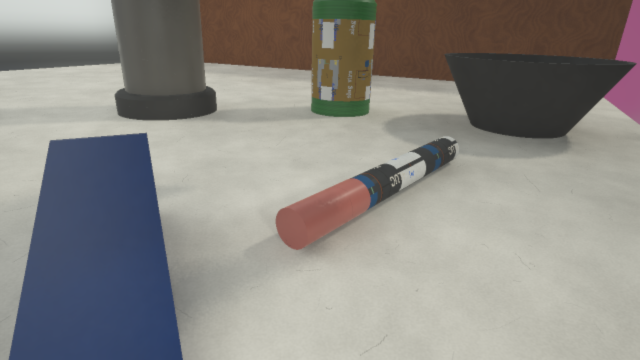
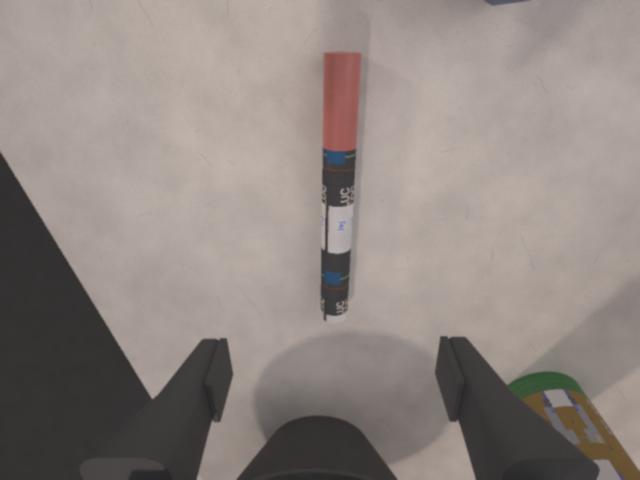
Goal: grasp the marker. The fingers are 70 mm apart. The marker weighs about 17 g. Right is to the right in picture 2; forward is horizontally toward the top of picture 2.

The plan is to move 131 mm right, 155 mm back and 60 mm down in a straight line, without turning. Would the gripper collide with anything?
Yes.
